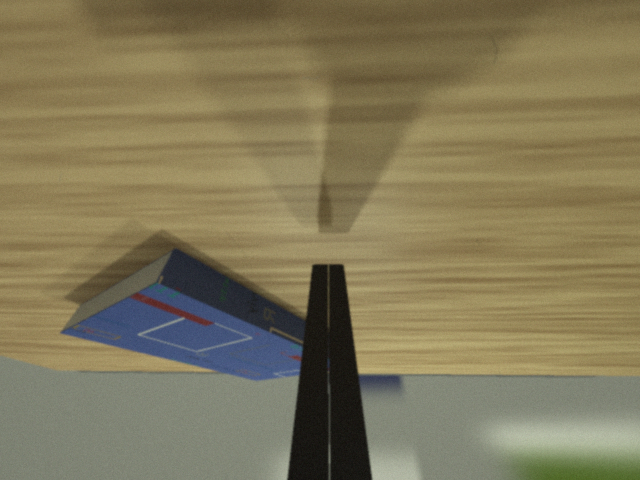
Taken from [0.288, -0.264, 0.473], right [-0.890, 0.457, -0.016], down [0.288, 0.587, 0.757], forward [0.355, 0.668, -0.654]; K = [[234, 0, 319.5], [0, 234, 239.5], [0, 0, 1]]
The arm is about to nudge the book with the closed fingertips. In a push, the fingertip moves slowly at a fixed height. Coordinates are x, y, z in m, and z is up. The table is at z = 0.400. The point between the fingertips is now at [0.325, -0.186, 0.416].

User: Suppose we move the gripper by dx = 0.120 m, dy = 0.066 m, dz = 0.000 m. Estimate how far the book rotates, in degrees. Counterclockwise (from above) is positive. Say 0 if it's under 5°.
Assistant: 0

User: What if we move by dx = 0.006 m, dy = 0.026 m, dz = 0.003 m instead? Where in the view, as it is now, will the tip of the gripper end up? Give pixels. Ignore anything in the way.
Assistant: [340, 302]

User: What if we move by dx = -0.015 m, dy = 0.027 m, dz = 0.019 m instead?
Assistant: [384, 326]
